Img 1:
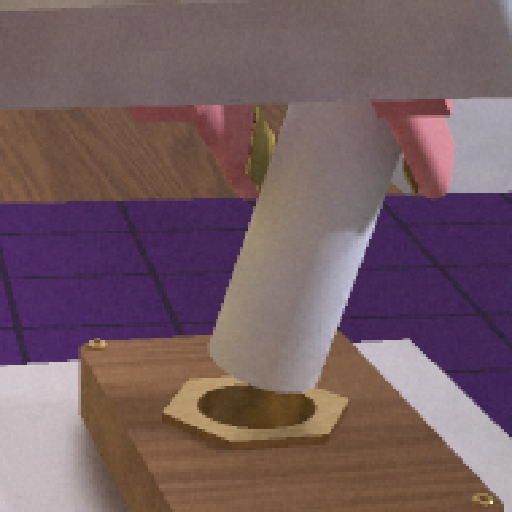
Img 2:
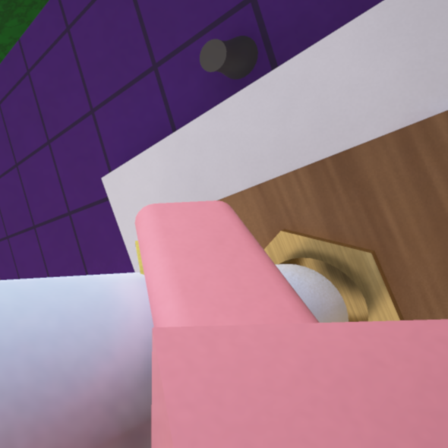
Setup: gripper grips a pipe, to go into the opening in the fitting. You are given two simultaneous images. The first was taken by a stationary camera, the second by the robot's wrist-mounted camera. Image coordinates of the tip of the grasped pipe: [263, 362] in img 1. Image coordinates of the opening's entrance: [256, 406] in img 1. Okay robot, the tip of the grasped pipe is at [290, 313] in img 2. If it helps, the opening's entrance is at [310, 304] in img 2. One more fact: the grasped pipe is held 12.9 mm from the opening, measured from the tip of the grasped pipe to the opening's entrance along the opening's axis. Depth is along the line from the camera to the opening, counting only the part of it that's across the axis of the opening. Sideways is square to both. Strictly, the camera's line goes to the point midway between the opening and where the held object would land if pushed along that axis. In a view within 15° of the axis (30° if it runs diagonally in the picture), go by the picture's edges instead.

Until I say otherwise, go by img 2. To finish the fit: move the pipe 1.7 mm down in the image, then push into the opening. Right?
Not yet. Swing the pipe's tail end 5.8 degrees down in the image and 15.7 degrees away from the camera, pivoting on its tip. Then make that move, and guide it straight in.
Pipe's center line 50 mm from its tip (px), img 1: [318, 205]
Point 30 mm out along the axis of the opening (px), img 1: [260, 305]
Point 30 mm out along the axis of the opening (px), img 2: [268, 338]
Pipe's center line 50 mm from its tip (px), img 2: [220, 335]
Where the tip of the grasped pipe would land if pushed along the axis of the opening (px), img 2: [307, 300]
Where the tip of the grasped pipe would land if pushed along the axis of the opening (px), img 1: [261, 405]
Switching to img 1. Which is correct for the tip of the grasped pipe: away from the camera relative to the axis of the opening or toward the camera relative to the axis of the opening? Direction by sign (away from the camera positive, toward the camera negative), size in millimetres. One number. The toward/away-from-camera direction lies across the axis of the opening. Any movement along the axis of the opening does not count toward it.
0.9
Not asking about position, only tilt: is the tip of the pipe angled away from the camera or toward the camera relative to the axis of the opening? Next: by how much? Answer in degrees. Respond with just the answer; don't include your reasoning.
Away, 7.2 degrees
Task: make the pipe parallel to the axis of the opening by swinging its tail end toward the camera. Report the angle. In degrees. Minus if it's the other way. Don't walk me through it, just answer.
-7.2
